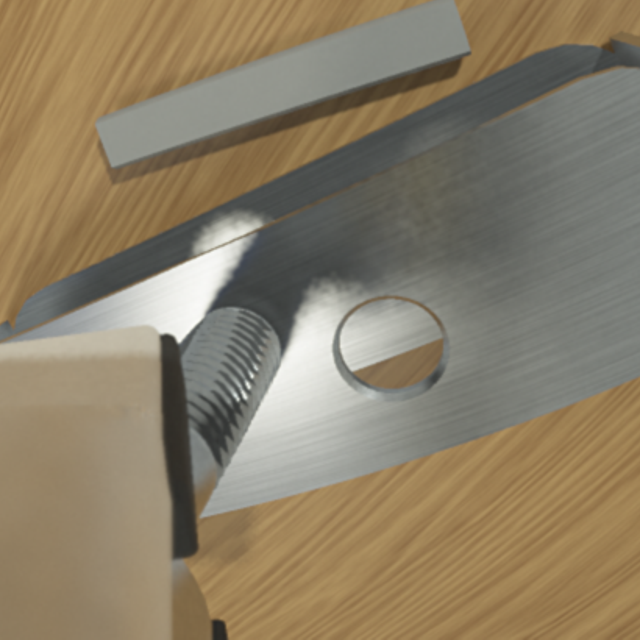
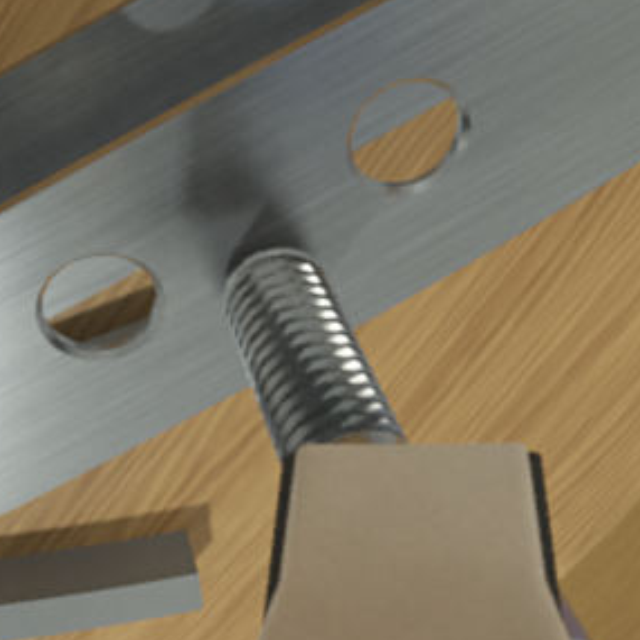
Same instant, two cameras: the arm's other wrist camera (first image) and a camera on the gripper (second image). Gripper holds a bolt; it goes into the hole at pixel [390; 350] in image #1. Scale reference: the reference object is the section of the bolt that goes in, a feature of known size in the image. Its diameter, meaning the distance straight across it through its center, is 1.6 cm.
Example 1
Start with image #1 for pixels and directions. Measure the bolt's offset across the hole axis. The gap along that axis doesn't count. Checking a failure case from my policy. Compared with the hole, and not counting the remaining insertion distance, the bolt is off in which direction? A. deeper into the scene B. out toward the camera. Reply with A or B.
A
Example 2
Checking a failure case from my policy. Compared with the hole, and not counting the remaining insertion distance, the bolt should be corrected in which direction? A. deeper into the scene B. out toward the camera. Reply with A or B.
B
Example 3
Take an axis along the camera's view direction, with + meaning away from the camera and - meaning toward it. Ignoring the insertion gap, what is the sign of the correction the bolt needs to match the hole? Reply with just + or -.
-
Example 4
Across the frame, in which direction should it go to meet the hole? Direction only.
right
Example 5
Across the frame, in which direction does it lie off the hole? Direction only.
left
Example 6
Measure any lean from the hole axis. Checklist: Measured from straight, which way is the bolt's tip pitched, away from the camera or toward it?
The tip is pitched 4° away from the camera.
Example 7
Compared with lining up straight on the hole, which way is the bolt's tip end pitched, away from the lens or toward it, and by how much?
Away from the lens, 4°
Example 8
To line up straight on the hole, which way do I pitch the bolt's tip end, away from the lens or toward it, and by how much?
Toward the lens, 4°
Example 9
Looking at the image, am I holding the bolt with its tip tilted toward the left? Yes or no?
No
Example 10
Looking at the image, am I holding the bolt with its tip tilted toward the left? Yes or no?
No
